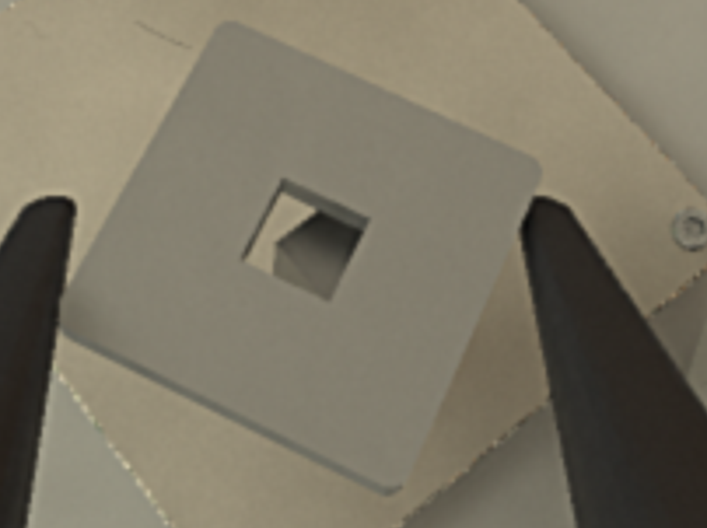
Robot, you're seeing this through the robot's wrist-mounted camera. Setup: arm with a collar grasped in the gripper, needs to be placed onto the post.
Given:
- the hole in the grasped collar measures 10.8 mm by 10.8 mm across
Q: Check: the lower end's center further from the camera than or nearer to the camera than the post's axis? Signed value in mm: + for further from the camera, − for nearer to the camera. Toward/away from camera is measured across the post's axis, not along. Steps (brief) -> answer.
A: Lower end at (303,252), post at (333,248)
Gap along the axis ≈ 5.8 mm
Pushed straight on, it lands at (301,267)
Its miss has a component of 24.0 px nearer to the camera
Scale that way ≈ 8.22 px/mm
Offset = 24.0 / 8.22 = 2.9 mm
Answer: -2.9

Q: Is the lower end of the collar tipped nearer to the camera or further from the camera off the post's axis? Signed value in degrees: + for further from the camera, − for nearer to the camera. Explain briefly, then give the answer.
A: If it were straight, the collar would be seen about 17° from end-on
It's seen about 19° from end-on
Its tail end leans 19 - 17 = 2° further from the camera, so its lower end points nearer to the camera
Answer: -2

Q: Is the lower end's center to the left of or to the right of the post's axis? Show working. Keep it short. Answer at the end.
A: Lower end at (303,252), post at (333,248)
Gap along the axis ≈ 5.8 mm
Pushed straight on, it lands at (301,267)
Its miss has a component of 29.4 px to the left
Scale that way ≈ 8.58 px/mm
Offset = 29.4 / 8.58 = 3.4 mm
Answer: left

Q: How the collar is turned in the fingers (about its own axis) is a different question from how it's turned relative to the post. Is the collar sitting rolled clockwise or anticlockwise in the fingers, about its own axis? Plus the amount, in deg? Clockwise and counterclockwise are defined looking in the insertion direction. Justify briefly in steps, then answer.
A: Across its lower end, its midline runs from (141,175) to (470,333)
Square in the fingers, that would run from (119,249) to (484,255)
So it's rolled about 26° clockwise
Answer: 26 degrees clockwise

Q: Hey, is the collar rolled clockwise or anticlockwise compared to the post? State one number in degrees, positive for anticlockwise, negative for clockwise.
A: 26

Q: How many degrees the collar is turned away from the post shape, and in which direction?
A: 26° counterclockwise
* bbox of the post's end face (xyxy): [275, 193, 392, 306]
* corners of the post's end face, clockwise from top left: (275,241), (339,193), (392,255), (327,306)
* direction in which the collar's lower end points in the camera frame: [-0.05, 0.43, 0.90]
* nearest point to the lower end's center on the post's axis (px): (336,233)
